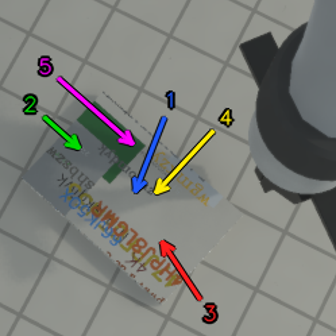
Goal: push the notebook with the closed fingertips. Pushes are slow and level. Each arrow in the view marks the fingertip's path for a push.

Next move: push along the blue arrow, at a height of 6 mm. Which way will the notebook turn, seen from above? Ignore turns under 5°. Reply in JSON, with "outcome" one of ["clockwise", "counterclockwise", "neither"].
{"outcome": "neither"}
